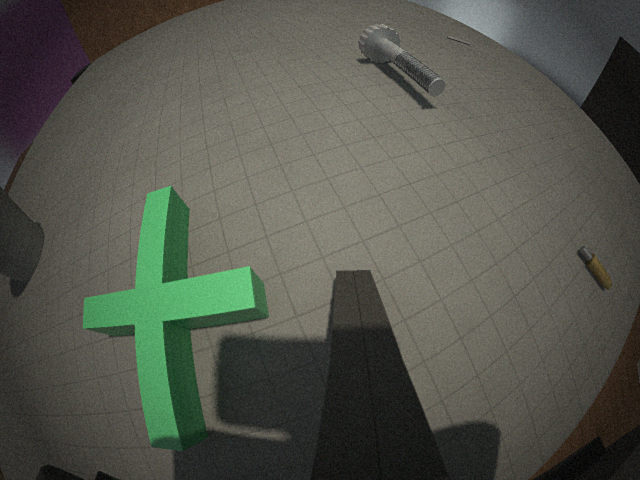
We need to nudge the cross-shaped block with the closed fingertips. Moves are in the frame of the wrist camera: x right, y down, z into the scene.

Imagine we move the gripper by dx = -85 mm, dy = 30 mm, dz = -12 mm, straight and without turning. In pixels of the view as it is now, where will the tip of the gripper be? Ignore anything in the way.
(152, 344)

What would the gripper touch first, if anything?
The cross-shaped block

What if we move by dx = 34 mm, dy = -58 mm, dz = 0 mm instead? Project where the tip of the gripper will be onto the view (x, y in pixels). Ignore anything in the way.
(426, 141)

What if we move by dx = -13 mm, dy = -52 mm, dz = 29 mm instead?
(318, 168)

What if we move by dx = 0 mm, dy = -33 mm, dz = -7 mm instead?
(354, 191)

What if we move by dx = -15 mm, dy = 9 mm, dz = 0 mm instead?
(314, 299)
